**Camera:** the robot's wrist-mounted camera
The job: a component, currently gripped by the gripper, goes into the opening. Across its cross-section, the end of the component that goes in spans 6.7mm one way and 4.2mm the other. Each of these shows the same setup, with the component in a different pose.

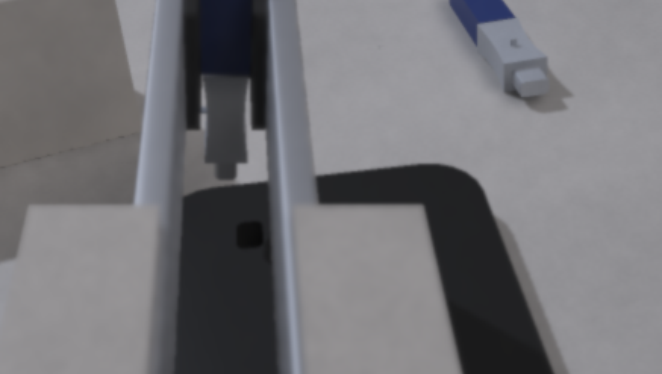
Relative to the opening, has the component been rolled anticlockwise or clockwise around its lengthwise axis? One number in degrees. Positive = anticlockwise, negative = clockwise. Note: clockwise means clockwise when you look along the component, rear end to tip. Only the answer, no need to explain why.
-1

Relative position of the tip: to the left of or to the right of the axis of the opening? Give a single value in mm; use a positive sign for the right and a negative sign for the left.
-2

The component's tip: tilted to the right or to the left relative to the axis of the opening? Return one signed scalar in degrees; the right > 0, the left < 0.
-7

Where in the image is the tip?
(225, 168)

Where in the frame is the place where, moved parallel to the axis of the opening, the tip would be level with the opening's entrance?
(234, 221)

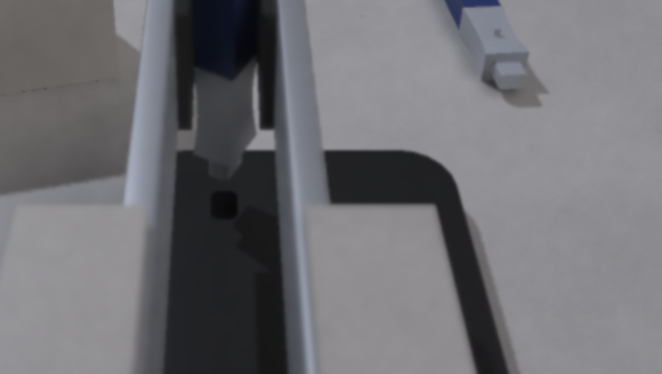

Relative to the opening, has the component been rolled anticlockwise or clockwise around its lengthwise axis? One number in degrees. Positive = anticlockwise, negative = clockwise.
-28

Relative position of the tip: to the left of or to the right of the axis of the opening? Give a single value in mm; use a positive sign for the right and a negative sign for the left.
0

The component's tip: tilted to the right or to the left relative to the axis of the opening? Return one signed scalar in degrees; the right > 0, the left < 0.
0

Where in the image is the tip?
(225, 168)

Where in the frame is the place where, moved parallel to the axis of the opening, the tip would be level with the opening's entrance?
(225, 198)

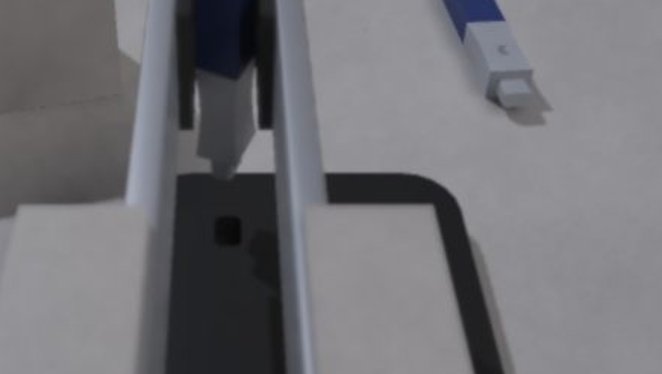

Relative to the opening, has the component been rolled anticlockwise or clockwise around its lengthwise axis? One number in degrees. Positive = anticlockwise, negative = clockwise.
-22

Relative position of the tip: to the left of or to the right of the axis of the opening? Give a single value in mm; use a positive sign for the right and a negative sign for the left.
0

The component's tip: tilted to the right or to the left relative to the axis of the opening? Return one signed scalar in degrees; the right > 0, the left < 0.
0

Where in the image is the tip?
(226, 167)

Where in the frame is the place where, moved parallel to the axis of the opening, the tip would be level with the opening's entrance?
(226, 211)

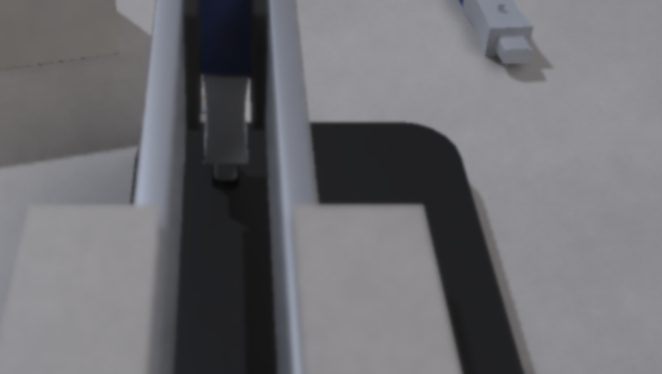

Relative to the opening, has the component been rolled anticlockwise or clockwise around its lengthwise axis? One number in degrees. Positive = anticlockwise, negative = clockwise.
0

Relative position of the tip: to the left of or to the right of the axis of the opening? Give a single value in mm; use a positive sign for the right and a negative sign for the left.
0

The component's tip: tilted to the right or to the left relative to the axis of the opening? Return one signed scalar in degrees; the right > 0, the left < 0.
0

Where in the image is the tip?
(225, 168)

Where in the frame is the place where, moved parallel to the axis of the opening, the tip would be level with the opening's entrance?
(225, 175)

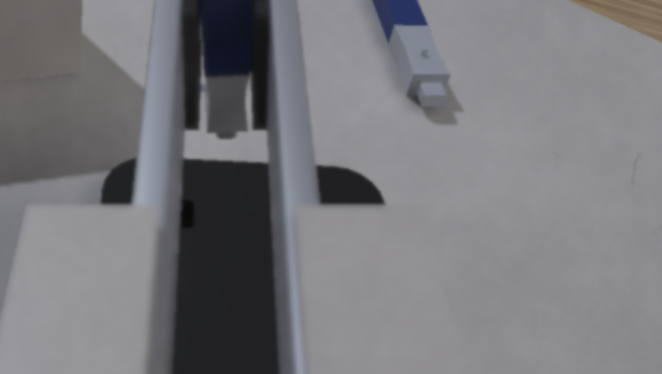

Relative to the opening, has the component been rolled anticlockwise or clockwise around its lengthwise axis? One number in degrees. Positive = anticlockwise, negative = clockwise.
1

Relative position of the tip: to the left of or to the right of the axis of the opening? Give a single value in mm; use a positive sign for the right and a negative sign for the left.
6

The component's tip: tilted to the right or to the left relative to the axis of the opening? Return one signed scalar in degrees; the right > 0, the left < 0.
6

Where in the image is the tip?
(226, 124)

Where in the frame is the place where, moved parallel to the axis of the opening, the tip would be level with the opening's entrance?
(209, 214)

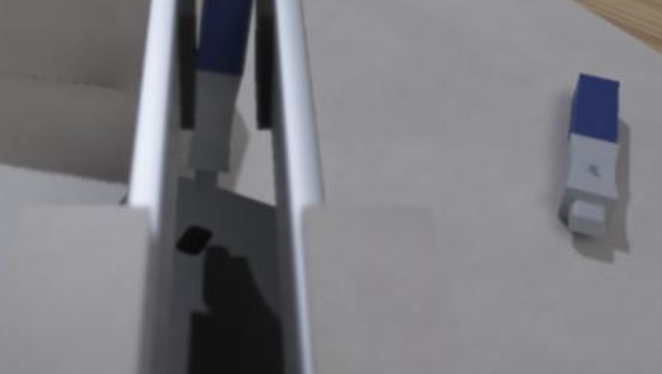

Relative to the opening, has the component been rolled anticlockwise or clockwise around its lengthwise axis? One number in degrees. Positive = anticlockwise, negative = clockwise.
22

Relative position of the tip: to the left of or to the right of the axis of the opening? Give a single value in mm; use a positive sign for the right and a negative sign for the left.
2

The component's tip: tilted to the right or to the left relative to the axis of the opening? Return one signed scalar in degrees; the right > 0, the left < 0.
-3

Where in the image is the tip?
(205, 181)

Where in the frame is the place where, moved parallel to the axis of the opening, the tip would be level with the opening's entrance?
(203, 223)

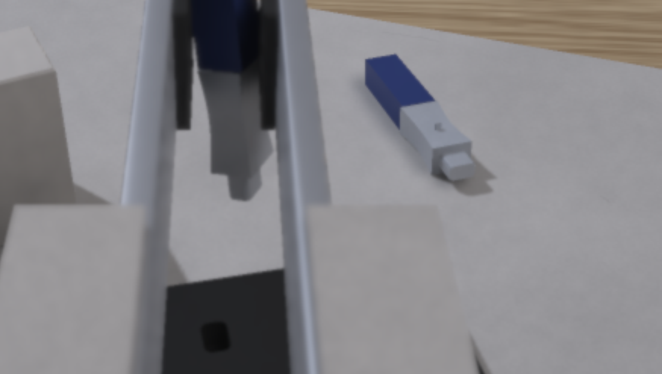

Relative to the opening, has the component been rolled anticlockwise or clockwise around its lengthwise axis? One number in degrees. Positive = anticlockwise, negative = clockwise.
-34

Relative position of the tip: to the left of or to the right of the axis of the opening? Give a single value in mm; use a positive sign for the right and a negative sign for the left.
7

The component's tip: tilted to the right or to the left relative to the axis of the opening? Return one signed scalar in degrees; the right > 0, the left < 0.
3

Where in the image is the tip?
(246, 191)

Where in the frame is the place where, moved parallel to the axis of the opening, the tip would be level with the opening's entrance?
(252, 315)

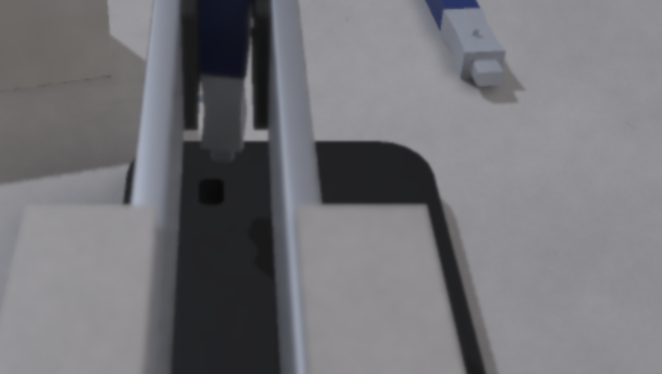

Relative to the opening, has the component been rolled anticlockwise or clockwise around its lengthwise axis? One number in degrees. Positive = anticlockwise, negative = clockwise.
-6

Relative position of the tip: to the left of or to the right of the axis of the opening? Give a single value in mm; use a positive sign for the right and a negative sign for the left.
2

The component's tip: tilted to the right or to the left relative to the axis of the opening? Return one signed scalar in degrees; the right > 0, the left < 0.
-1

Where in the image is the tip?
(223, 149)

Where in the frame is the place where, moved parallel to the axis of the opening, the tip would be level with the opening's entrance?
(223, 196)
